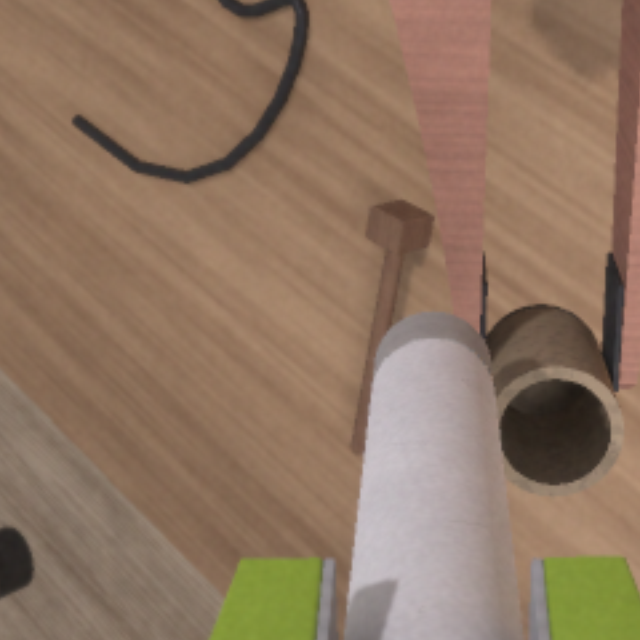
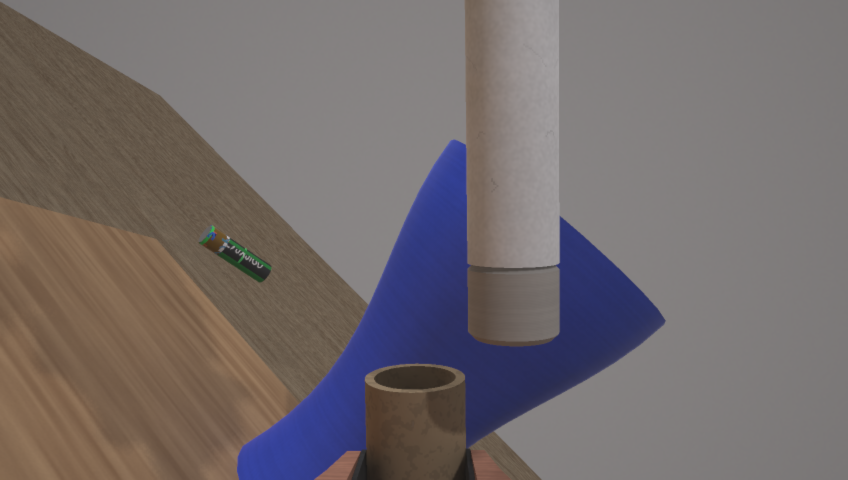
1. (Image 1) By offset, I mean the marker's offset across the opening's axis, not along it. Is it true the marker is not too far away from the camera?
Yes

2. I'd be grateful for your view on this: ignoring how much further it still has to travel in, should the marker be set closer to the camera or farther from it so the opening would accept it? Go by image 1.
farther

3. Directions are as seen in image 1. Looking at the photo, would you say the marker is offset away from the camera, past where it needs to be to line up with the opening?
No

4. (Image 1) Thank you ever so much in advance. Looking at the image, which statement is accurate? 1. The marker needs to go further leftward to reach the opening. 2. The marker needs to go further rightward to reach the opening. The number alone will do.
2

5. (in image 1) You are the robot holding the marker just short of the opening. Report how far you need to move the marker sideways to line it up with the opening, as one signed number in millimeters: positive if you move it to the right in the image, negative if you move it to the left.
+15.0 mm
